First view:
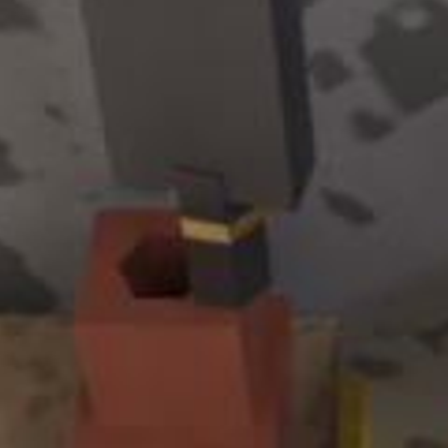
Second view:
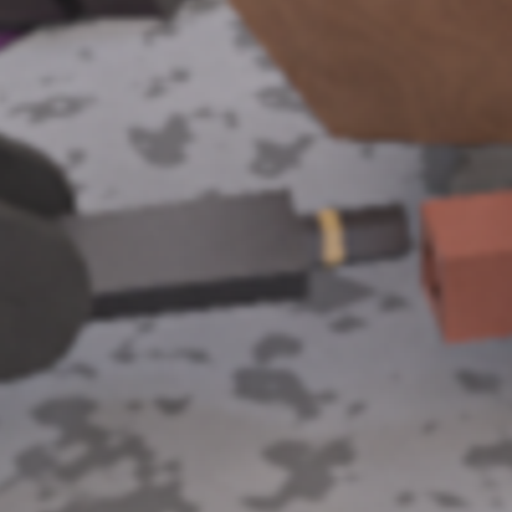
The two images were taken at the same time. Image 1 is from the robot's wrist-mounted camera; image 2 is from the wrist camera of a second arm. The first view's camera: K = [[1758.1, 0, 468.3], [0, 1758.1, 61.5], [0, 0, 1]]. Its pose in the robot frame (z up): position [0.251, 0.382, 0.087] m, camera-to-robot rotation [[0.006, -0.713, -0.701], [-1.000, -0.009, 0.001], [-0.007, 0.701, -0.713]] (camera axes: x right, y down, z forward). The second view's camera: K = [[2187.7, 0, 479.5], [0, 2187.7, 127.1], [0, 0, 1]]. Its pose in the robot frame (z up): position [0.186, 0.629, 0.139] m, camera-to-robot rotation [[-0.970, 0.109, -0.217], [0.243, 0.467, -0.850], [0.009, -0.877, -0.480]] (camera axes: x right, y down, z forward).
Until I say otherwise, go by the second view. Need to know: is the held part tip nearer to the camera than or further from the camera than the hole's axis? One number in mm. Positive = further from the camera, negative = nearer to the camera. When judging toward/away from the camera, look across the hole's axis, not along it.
+3.5

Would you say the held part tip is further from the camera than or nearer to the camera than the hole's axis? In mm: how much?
Further, 3.5 mm

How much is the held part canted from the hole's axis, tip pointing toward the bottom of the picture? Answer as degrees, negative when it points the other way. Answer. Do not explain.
0

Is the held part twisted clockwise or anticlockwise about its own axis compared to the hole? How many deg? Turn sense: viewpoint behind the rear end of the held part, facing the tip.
Clockwise, 13 degrees

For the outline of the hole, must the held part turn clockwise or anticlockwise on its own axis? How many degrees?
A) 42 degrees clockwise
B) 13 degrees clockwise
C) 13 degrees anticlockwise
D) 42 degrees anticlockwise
C
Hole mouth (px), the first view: [164, 266]
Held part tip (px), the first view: [230, 278]
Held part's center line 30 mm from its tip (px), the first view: [192, 10]
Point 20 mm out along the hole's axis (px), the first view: [134, 99]
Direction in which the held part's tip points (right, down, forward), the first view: [-0.01, 0.71, 0.70]
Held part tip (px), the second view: [405, 230]
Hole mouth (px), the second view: [432, 272]
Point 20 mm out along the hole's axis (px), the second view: [271, 293]
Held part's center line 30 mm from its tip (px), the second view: [164, 258]
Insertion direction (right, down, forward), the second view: [0.97, -0.11, 0.22]
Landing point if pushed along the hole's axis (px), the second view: [421, 228]
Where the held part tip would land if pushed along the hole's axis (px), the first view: [232, 293]

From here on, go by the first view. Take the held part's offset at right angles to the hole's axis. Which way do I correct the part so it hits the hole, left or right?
left

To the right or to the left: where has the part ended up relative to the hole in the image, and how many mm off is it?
To the right, 5.1 mm
